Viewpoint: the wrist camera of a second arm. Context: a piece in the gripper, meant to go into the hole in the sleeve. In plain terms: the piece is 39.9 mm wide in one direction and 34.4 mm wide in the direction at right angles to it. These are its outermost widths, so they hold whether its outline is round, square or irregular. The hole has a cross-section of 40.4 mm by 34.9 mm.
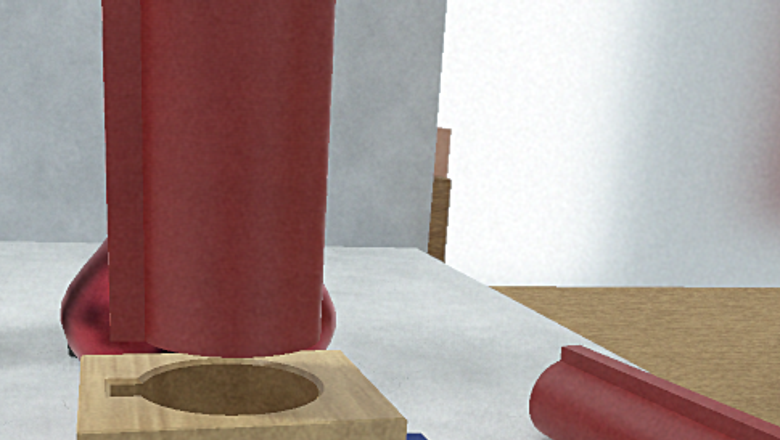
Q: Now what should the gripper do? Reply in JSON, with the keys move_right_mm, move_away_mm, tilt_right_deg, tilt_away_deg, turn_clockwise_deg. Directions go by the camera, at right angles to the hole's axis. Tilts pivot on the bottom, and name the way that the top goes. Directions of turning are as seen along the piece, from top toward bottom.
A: {"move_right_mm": 0.0, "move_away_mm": 0.0, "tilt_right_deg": 0, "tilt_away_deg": 0, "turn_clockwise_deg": 0}
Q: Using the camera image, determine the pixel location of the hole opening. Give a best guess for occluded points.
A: [230, 383]
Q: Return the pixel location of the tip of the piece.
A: [231, 333]
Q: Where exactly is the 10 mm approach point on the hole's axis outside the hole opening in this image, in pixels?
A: [231, 334]
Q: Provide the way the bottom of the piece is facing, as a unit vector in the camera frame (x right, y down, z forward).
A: [-0.05, 0.96, 0.29]
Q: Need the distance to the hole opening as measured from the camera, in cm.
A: 17.3 cm
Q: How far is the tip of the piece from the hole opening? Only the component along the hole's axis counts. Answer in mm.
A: 10.2 mm
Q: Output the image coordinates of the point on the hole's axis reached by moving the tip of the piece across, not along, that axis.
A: [231, 333]
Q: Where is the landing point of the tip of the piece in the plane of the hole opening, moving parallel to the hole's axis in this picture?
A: [230, 383]
